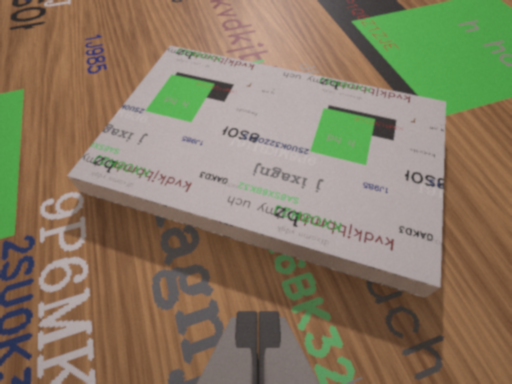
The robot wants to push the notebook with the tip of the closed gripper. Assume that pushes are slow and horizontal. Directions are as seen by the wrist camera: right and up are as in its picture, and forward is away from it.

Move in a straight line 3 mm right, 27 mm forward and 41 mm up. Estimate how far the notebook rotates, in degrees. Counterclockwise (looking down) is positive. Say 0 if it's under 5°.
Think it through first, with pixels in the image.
The push goes from (258, 331) to (266, 193).
In the image, it goes mostly up.
The center of mass is at (270, 145).
The push's line passes through the center of mass.
Pushing up, through the center of mass, slides it with almost no turn.
Answer: 0

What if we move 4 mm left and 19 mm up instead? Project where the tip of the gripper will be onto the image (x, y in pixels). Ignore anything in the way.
(242, 268)
